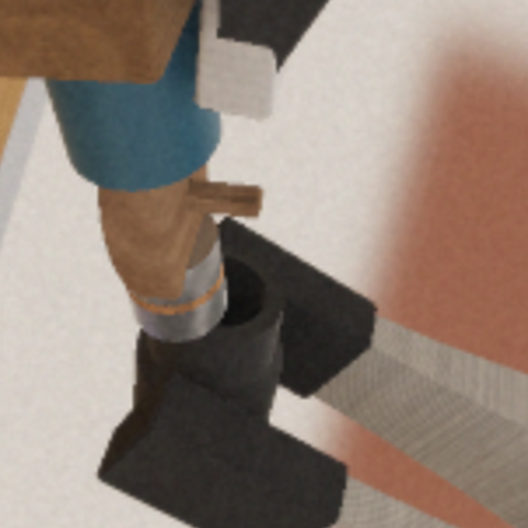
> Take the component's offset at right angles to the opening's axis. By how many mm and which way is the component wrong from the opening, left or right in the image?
4.0 mm left
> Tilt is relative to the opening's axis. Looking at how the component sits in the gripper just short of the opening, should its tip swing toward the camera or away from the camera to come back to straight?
Its tip should swing 5° toward the camera.
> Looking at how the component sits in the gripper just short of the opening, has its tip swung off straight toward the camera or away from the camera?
Its tip has swung 5° away from the camera.
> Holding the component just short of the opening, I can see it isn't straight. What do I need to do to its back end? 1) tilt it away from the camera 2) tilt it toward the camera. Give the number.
1
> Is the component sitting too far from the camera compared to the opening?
No
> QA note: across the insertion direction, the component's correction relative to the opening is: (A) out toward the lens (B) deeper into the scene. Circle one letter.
B
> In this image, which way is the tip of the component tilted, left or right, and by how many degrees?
Right, 11 degrees
